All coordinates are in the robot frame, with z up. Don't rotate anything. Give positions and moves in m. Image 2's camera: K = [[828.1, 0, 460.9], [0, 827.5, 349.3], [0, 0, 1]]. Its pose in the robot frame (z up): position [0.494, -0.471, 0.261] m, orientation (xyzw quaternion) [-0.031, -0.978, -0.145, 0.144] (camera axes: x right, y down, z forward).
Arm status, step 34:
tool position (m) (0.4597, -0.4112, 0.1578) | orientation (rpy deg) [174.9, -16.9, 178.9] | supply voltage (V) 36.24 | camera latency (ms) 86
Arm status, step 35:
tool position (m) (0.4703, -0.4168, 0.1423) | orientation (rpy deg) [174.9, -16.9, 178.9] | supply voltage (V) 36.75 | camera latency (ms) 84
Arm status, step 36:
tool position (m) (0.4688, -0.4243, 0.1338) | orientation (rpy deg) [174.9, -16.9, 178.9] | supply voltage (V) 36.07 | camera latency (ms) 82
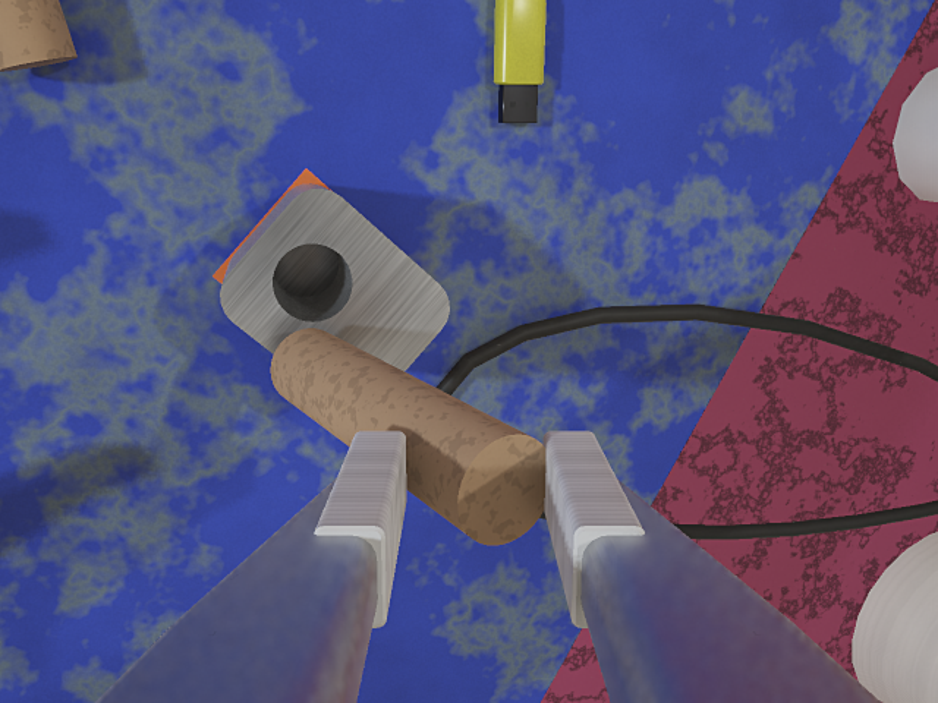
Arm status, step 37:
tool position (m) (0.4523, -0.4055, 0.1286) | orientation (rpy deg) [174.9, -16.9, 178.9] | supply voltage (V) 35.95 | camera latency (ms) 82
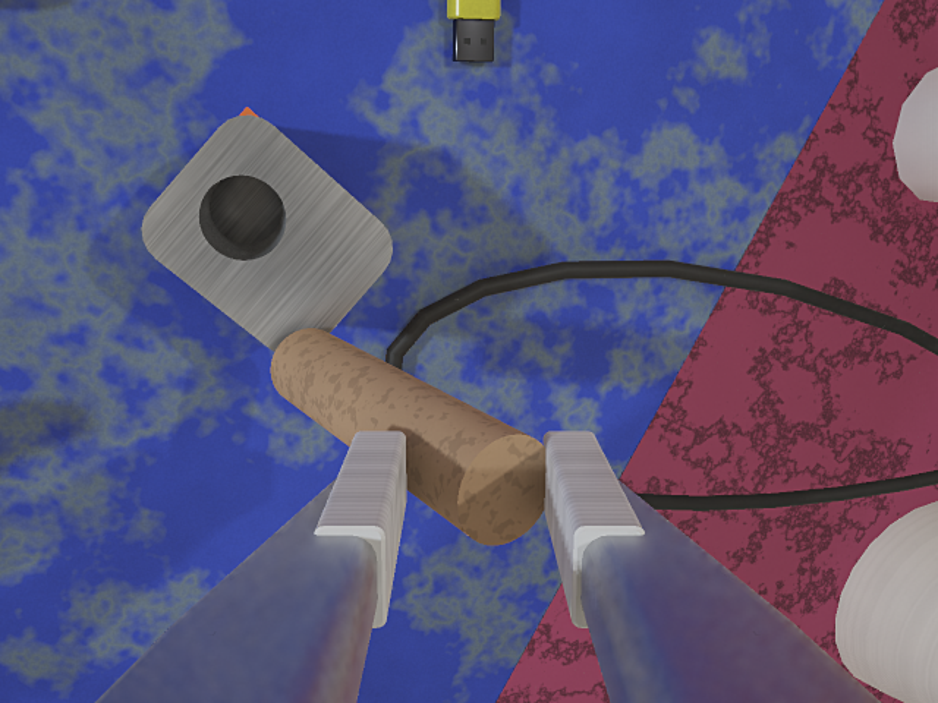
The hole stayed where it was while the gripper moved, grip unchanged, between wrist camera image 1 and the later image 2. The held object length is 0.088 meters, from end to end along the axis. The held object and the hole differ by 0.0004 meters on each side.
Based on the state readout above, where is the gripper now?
(0.4523, -0.4055, 0.1286)
